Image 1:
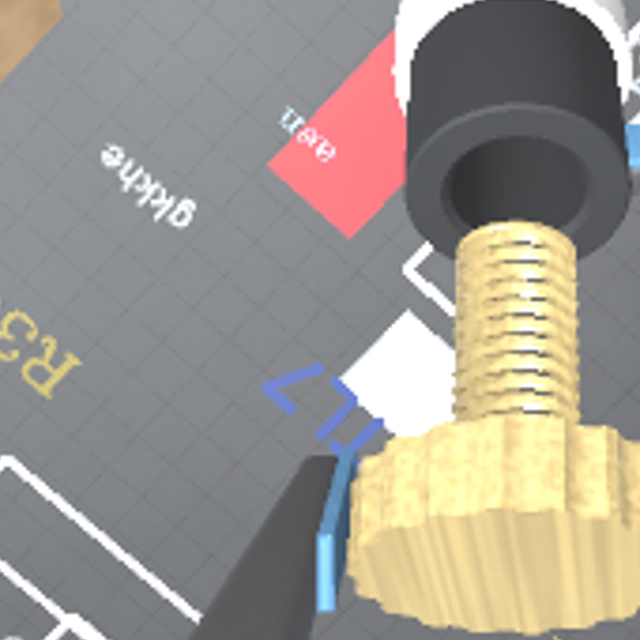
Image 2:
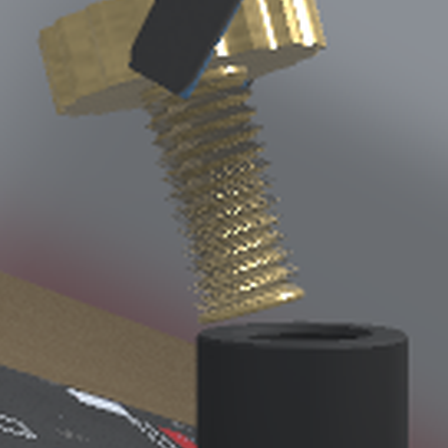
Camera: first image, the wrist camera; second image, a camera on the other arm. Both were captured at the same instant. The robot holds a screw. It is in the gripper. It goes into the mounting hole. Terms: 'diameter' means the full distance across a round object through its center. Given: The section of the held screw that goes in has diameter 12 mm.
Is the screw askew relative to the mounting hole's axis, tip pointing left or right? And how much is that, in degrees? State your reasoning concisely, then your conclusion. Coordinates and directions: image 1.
Tip at [515, 251]
30 mm back along its center line: [515, 544]
If it were straight, that would be at [525, 497]
The difference has a component of 12.2 px left
At about 11.71 px/mm, that's 12.2 / 11.71 = 1.0 mm
Its tail end leans asin(1.0 / 30) = 2° that way, so its tip points right
=> 2° right
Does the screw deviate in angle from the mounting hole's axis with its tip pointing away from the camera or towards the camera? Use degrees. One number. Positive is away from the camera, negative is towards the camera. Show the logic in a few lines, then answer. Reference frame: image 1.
If it were straight, the screw would be seen about 43° from end-on
It's seen about 58° from end-on
Its tail end leans 58 - 43 = 15° away from the camera, so its tip points towards the camera
=> -15
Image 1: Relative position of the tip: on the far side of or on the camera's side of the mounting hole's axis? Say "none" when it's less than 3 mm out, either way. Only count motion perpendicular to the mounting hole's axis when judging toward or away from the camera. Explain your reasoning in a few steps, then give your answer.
Image 1: tip at [515, 251], mounting hole at [518, 195]
Image 2: tip at [251, 311], mounting hole at [302, 332]
Let g be the gap along the axis, d the offset away from image 1's camera, and s the offset to the right in image 1
s ≈ -0.5 mm
In image 1 it looks 5.4 mm out along the axis: 0.66 g + 0.75 d = 5.4
In image 2 it looks 2.2 mm out along the axis: 0.99 g + 0.01 d - 0.11 s = 2.2
Solving: g = 2.1 mm, d = 5.3 mm
=> far side
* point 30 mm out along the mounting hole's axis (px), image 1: [528, 435]
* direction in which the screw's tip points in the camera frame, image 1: [-0.01, -0.80, 0.59]
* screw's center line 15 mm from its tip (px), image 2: [215, 171]
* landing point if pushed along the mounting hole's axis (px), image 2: [251, 331]
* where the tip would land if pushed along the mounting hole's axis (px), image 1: [515, 236]
